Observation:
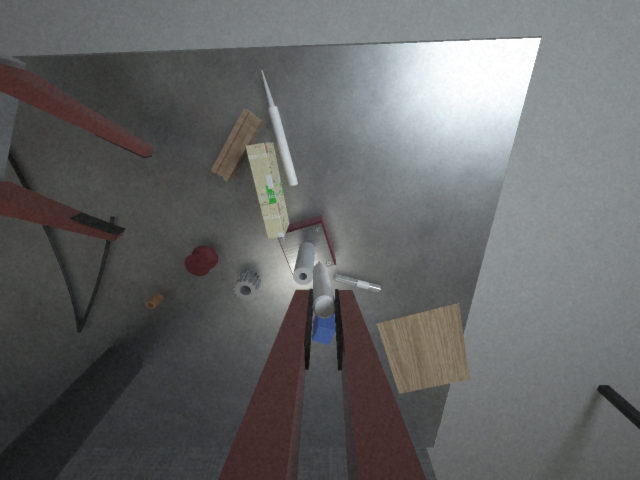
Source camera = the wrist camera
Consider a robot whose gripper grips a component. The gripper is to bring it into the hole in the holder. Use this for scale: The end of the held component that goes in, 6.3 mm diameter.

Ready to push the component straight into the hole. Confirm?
Not yet. Swing the component's back end 18° farther from the camera, pivoting on its tip. Move the component 13 mm left and 18 mm farther from the camera. Then push it straight in.
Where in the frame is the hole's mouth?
[302, 276]
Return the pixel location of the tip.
[319, 261]
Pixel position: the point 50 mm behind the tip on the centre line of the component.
[320, 275]
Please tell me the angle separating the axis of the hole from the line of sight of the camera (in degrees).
32°
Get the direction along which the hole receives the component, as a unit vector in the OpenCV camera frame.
[0.01, -0.38, 0.92]
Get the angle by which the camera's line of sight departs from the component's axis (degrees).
10°
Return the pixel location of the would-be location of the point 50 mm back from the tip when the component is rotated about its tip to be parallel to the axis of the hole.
[317, 295]
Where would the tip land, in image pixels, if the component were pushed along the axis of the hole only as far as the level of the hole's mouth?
[319, 260]
